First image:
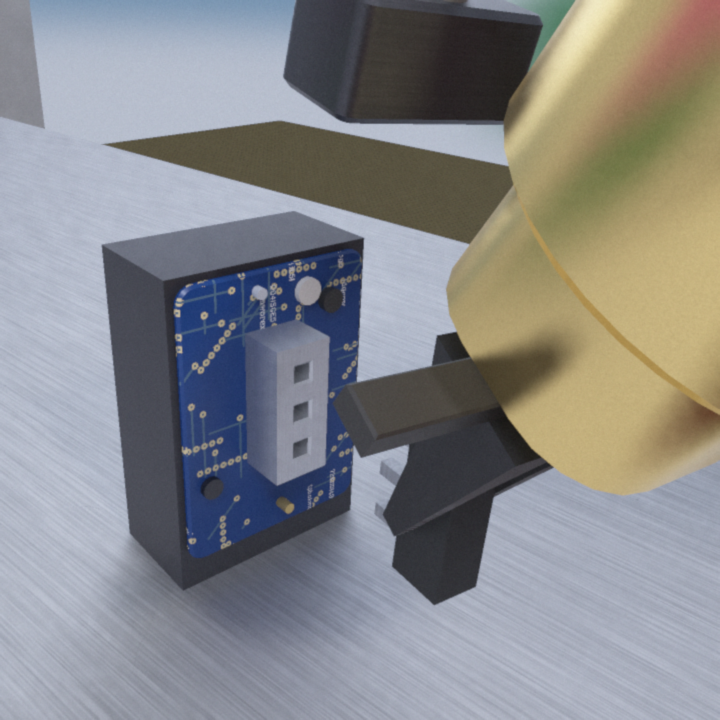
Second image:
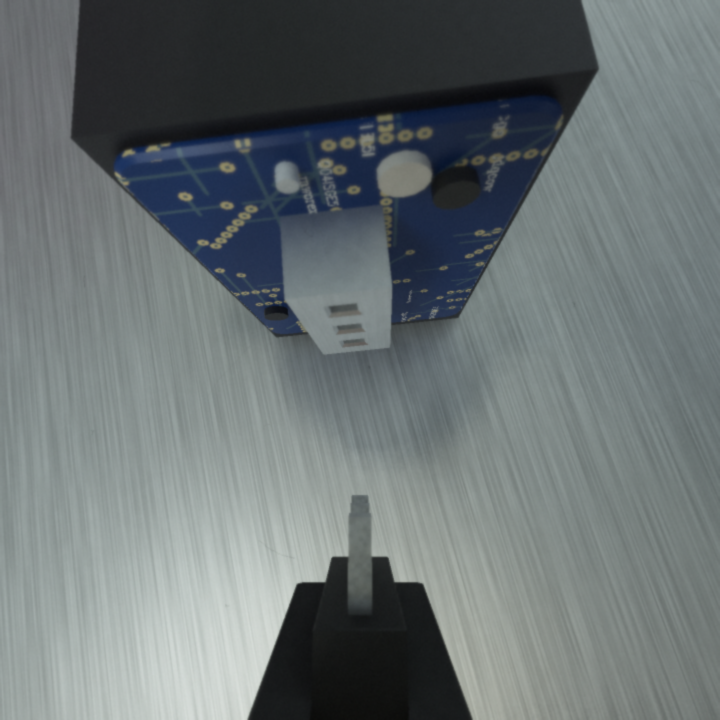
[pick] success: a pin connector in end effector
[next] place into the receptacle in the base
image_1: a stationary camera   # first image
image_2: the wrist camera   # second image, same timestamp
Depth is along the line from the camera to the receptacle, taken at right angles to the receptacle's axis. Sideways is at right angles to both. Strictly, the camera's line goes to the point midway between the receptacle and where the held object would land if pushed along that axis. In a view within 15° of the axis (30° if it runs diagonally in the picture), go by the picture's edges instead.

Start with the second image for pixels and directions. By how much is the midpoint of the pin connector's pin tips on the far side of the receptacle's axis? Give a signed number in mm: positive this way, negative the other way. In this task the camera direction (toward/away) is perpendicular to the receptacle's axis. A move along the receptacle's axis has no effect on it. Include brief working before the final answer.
The second image: leading end at (360, 504), receptacle at (349, 329)
The first image: leading end at (385, 465), receptacle at (302, 412)
Let g be the gap along the axis, d the offset away from the second image's camera, and s the offset to the right in the second image
s ≈ -1.0 mm
In the second image it looks 33.1 mm out along the axis: 0.96 g + 0.28 d = 33.1
In the first image it looks -0.4 mm across the axis (down is positive): 0.78 d - 0.63 s = -0.4
Solving: g = 34.9 mm, d = -1.3 mm
=> -1.3
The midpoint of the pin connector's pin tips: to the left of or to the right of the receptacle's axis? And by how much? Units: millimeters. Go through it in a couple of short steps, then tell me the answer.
Leading end at (360, 504), receptacle at (349, 329)
Gap along the axis ≈ 35.0 mm
Pushed straight in, it lands at (344, 327)
Its miss has a component of 4.9 px left
Scale that way ≈ 4.78 px/mm
Offset = 4.9 / 4.78 = 1.0 mm
=> left, 1.0 mm
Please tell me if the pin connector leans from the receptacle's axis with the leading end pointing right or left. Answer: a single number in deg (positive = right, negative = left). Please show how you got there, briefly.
Leading end at (360, 504)
20 mm back along its center line: (360, 621)
If it were straight, that would be at (370, 620)
The difference has a component of 10.2 px left
At about 5.57 px/mm, that's 10.2 / 5.57 = 1.8 mm
Its rear end leans asin(1.8 / 20) = 5° that way, so its leading end points right
=> 5
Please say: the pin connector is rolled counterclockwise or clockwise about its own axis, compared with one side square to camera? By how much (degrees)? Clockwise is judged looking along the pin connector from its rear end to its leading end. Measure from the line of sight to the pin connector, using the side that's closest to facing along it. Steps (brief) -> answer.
Across its leading end, its midline runs from (350, 504) to (369, 504)
Square to the camera, that would run from (350, 504) to (369, 504)
So it's rolled about 0°
=> 0 degrees
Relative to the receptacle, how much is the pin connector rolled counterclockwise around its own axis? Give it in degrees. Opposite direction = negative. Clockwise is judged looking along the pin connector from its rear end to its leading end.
-4
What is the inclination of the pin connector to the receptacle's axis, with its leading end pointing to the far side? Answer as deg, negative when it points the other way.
0
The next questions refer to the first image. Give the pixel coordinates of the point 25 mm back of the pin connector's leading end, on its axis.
(453, 518)
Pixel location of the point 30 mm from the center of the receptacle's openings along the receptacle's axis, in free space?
(374, 460)
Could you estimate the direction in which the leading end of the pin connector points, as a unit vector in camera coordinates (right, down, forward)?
[-0.58, -0.38, 0.72]
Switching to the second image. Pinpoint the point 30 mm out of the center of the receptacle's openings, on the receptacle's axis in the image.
(362, 476)
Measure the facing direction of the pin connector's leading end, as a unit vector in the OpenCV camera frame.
[0.00, -0.98, 0.20]
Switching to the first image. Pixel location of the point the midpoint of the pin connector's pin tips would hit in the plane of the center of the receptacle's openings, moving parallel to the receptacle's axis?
(300, 409)
